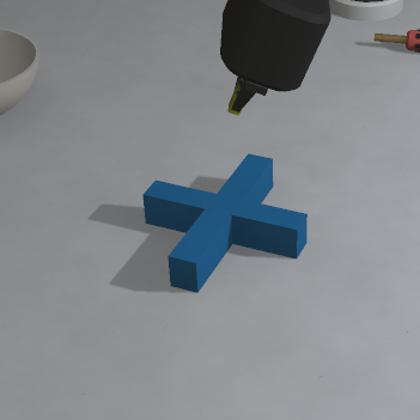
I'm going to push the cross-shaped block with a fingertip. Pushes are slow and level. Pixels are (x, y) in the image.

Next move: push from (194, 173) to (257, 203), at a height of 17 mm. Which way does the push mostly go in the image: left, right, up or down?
right

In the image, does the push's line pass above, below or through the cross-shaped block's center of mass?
Above it

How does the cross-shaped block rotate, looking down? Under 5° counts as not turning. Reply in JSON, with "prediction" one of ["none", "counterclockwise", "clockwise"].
{"prediction": "clockwise"}
